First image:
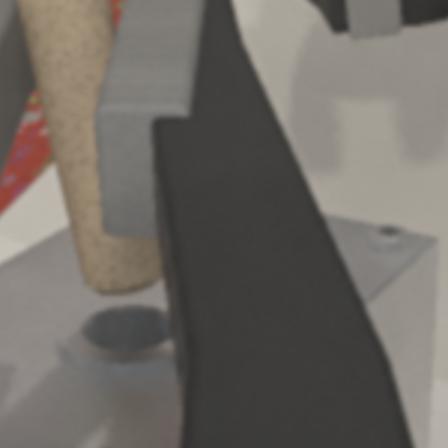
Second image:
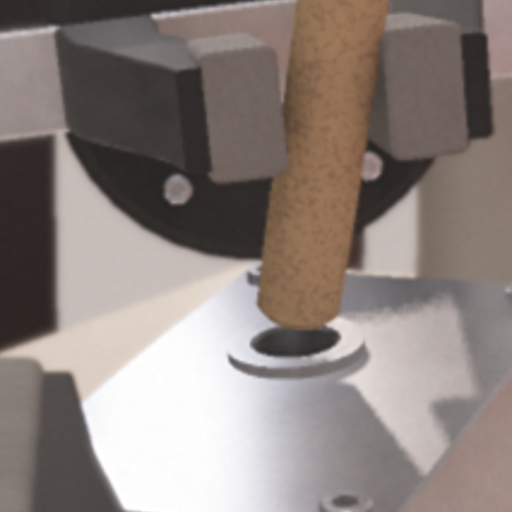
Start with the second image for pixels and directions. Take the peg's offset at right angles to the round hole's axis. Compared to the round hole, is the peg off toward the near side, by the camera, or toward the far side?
Toward the near side, 3 mm.
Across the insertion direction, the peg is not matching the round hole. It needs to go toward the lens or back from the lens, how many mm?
Back from the lens, 3 mm.
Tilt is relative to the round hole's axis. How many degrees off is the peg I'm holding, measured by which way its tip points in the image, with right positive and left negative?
-11°
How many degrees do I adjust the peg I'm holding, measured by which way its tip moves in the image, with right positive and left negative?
11°
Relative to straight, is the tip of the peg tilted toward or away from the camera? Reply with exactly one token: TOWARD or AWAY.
AWAY
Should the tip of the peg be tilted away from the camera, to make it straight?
No
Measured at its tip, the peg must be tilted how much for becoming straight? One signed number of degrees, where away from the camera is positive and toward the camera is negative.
-5°
